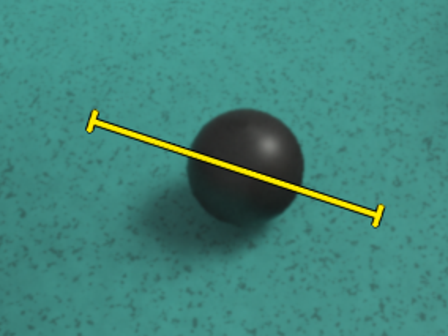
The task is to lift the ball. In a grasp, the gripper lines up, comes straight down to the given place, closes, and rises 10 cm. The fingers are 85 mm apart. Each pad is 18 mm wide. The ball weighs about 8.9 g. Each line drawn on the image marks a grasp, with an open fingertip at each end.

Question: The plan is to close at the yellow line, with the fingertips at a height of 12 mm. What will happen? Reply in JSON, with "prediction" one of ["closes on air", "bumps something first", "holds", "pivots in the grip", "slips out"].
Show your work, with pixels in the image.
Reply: Open fingertips: (92, 121) and (378, 215)
Way in: clear.
The fingers overlap it by 18 mm from their tips.
Width at the pads: 29 mm
Once gripped, the pads press on it head-on.
Weight: about 8.9 g
Center of mass: (245, 167), 1 mm horizontally from the middle of where it's gripped
The pads can hold that.
Answer: {"prediction": "holds"}
